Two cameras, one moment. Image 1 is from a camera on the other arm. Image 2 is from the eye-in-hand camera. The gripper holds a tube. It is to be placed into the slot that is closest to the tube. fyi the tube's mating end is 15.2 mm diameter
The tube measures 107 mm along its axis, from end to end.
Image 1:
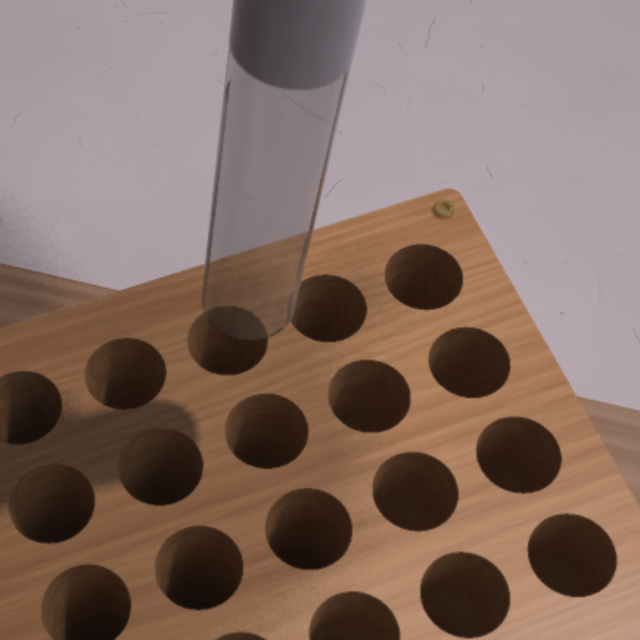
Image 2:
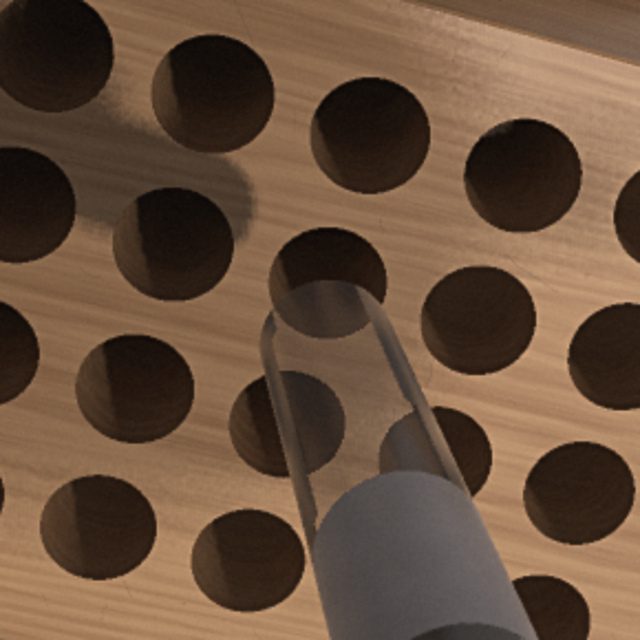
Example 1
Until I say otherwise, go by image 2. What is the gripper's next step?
Tilt the tube's back end 6.6° to the left, pivoting on its tip. Shift the tube 0.5 mm to the right and 5.9 mm further from the camera. Then slide it straight in.
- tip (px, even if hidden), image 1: x=247, y=304
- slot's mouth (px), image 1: x=266, y=430
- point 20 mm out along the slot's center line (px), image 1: x=269, y=380
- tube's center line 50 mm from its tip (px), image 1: x=288, y=63
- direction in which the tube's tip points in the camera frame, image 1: [-0.08, 0.49, 0.87]
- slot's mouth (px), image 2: x=328, y=283
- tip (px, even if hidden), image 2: x=325, y=340
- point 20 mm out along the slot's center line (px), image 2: x=329, y=335
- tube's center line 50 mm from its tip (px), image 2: x=394, y=537
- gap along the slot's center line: 37.4 mm
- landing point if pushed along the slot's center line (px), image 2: x=323, y=241
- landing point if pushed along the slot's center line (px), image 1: x=245, y=409
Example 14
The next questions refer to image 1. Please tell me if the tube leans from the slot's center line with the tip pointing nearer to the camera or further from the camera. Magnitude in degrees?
nearer, 4.1°
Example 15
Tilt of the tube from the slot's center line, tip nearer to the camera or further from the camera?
nearer
